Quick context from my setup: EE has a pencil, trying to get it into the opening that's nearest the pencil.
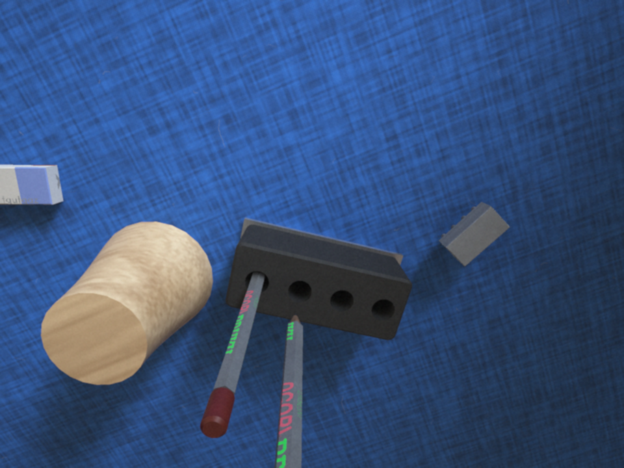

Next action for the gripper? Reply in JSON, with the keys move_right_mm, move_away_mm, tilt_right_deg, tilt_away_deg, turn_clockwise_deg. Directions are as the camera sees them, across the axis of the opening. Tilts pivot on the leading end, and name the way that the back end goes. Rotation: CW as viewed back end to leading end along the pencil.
{"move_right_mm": 1.8, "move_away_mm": -0.5, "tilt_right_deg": 0, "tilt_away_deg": 0, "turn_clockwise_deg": 0}
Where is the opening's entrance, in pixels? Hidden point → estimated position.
(299, 291)
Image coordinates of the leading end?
(295, 313)
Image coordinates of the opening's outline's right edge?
(311, 292)
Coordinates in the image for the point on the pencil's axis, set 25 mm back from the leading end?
(293, 342)
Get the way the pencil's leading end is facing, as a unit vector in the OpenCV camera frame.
[-0.02, -0.30, 0.95]
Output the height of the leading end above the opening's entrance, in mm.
25 mm
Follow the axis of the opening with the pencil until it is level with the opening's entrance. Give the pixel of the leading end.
(296, 292)
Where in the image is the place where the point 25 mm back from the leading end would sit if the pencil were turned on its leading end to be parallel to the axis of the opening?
(293, 342)
